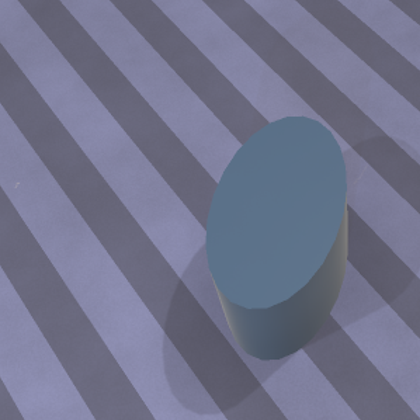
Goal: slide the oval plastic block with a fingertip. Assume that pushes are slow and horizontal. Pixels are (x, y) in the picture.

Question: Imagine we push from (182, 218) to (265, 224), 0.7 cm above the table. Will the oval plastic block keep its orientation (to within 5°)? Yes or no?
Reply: No
